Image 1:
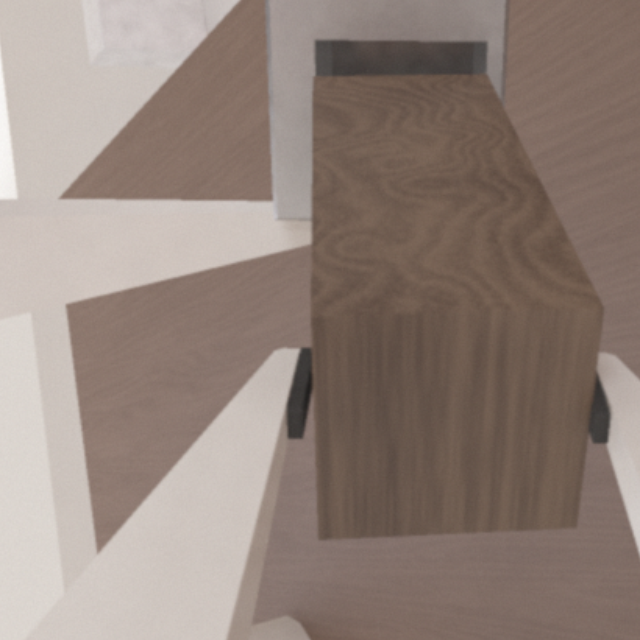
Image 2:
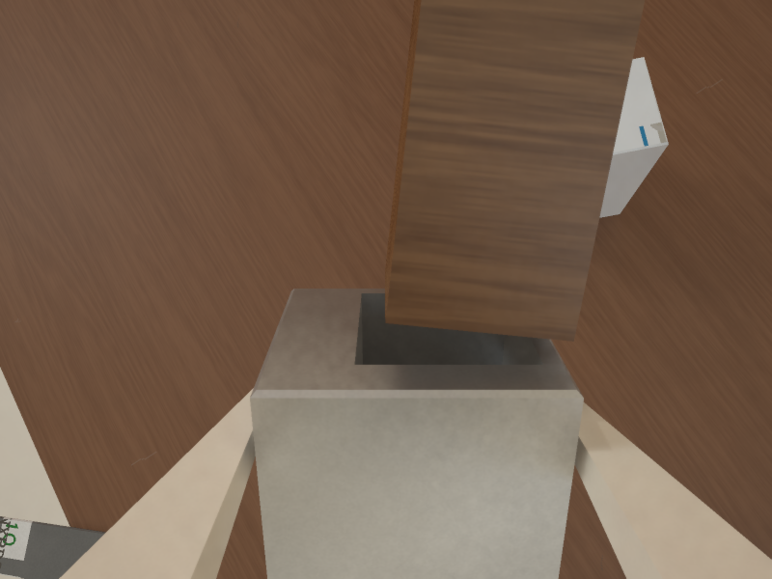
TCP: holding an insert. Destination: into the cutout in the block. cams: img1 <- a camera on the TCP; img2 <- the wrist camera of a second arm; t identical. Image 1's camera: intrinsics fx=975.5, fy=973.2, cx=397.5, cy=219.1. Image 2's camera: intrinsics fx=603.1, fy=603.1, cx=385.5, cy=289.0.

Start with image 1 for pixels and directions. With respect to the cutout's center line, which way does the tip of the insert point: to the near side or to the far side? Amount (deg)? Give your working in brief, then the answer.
Tip at (399, 156)
50 mm back along its center line: (420, 262)
If it were straight, that would be at (396, 236)
The difference has a component of 25.8 px to the far side
At about 5.09 px/mm, that's 25.8 / 5.09 = 5.1 mm
Its back end leans asin(5.1 / 50) = 6° that way, so its tip points to the near side
Final answer: near side, 6 deg
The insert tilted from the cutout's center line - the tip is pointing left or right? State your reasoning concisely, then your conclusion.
Tip at (399, 156)
50 mm back along its center line: (420, 262)
If it were straight, that would be at (396, 236)
The difference has a component of 25.8 px right
At about 5.52 px/mm, that's 25.8 / 5.52 = 4.7 mm
Its back end leans asin(4.7 / 50) = 5° that way, so its tip points left
Final answer: left
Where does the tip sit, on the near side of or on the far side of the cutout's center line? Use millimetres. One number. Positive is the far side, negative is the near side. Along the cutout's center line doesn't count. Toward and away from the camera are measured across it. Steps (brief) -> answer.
Image 1: tip at (399, 156), cutout at (400, 124)
Image 2: tip at (467, 302), cutout at (441, 324)
Let g be the gap along the axis, d the offset away from image 1's camera, and s the offset to the right in image 1
s ≈ 0.2 mm
In image 1 it looks 7.1 mm out along the axis: 0.26 g + 0.97 d = 7.1
In image 2 it looks 5.3 mm out along the axis: 0.91 g + 0.03 d + 0.42 s = 5.3
Solving: g = 5.5 mm, d = 5.8 mm
Final answer: 5.8
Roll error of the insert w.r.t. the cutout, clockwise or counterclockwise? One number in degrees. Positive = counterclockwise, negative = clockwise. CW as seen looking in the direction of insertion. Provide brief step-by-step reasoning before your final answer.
Across its tip, its midline runs from (315, 157) to (482, 154)
Matched to the cutout, that would run from (315, 157) to (482, 154)
So it's rolled about 0°
Final answer: 0
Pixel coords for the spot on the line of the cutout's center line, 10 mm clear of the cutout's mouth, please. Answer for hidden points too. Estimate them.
(399, 136)
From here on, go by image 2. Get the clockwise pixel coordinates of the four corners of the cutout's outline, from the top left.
(361, 293), (508, 293), (543, 365), (354, 365)
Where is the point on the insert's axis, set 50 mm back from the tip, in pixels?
(501, 75)
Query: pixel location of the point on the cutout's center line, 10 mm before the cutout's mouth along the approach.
(442, 285)
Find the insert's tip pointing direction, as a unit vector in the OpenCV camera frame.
[-0.10, 0.95, 0.29]
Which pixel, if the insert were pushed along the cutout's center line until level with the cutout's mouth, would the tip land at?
(466, 324)
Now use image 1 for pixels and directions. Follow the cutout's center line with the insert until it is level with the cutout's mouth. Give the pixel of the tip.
(399, 149)
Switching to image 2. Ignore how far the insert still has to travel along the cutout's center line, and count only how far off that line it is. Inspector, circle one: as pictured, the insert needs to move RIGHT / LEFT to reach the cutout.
Left
